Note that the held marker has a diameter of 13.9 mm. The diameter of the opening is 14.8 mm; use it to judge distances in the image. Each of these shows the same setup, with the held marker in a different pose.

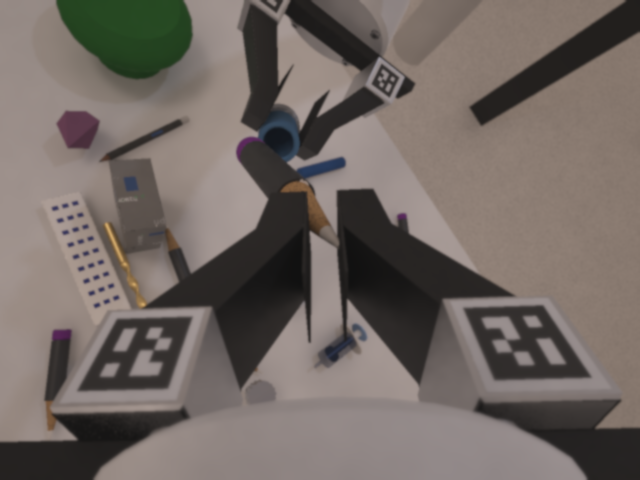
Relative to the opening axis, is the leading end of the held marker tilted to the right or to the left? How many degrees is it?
18.0° left

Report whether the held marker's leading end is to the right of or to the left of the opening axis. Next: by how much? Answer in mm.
12 mm left

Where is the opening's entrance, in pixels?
(278, 143)

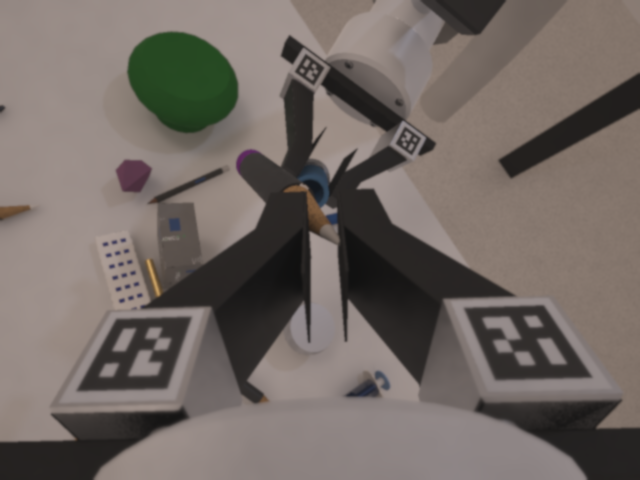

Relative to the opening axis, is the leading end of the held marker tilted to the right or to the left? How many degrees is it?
24.0° left

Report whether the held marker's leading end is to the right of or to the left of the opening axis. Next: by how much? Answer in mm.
27 mm left

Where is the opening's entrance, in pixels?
(310, 193)

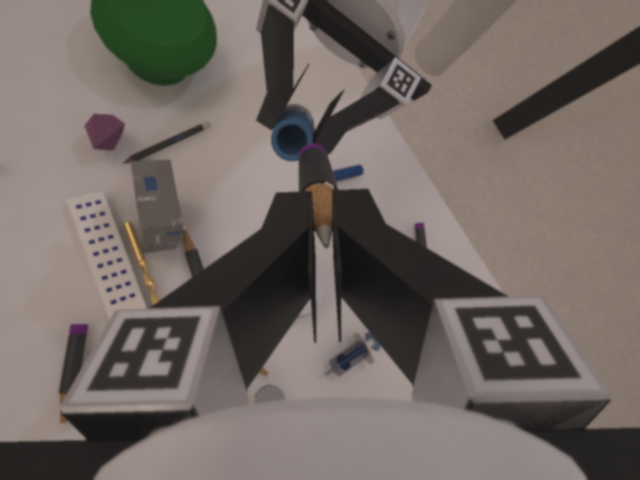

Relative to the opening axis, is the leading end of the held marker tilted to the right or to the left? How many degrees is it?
1.3° left

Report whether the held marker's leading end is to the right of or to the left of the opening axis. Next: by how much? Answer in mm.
10 mm right

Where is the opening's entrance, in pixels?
(291, 141)
